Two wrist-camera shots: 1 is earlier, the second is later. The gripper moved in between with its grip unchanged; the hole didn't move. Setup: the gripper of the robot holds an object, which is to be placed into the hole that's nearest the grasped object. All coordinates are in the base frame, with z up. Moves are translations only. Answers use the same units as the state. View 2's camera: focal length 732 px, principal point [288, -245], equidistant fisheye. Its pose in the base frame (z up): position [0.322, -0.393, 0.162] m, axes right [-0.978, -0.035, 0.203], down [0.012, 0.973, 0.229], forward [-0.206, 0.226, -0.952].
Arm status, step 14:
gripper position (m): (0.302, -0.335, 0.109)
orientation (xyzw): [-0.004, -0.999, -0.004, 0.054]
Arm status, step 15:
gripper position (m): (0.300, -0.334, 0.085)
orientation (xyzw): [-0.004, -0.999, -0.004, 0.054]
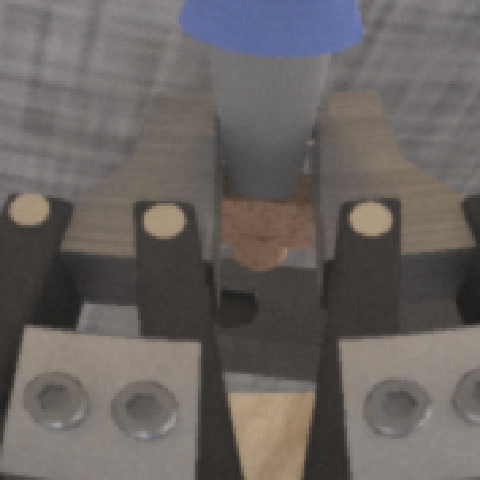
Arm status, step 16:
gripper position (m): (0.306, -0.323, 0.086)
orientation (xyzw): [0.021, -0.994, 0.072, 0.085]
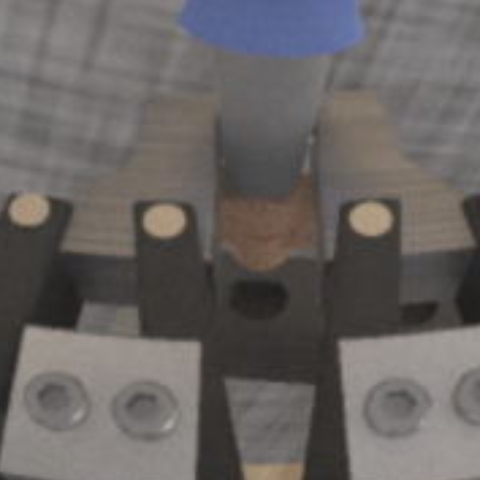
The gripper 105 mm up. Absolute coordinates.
(0.306, -0.323, 0.191)
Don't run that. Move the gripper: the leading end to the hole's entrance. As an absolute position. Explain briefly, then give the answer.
Now at (0.306, -0.323, 0.086)
Move by (0.000, 0.015, -0.001)
x: 0.306 + 0.000 = 0.306
y: -0.323 + 0.015 = -0.308
z: 0.086 - 0.001 = 0.085
=> (0.306, -0.308, 0.085)
